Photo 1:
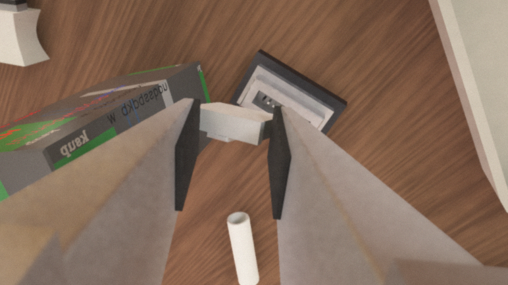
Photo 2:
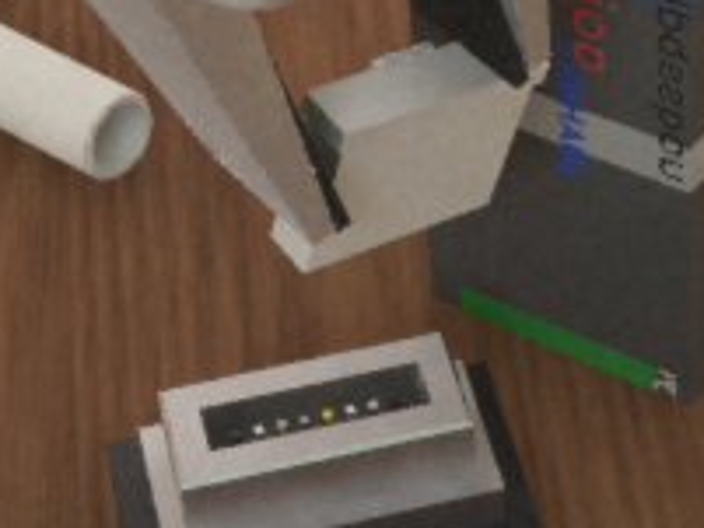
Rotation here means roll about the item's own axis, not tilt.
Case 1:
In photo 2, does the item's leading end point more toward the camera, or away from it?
away
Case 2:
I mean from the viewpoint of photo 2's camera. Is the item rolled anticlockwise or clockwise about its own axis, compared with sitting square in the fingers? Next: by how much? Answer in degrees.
clockwise, 4°
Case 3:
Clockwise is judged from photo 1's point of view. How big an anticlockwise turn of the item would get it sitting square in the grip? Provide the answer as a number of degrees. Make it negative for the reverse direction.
4
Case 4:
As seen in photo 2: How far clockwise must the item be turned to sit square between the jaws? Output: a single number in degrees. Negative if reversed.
-4
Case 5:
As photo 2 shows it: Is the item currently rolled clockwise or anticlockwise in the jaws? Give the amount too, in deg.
clockwise, 4°
